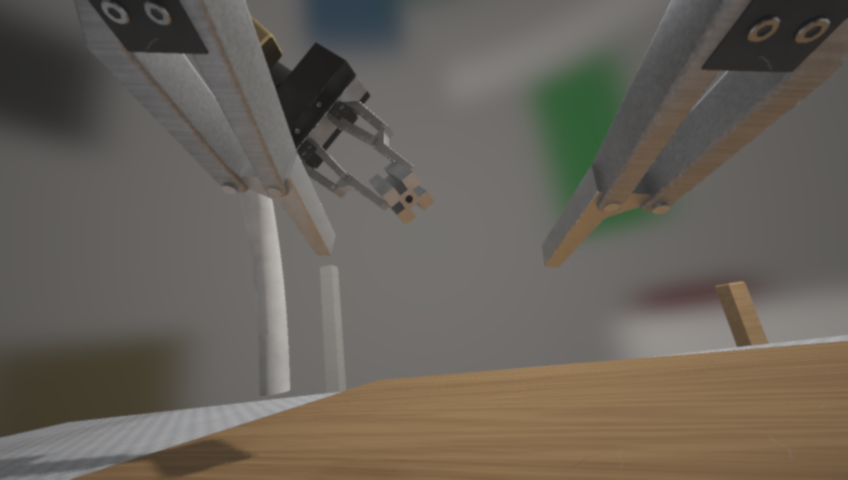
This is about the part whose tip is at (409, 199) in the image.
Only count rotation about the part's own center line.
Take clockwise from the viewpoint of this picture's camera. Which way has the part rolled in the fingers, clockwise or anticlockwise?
Clockwise

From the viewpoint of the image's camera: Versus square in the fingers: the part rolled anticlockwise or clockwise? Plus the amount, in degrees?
11 deg clockwise
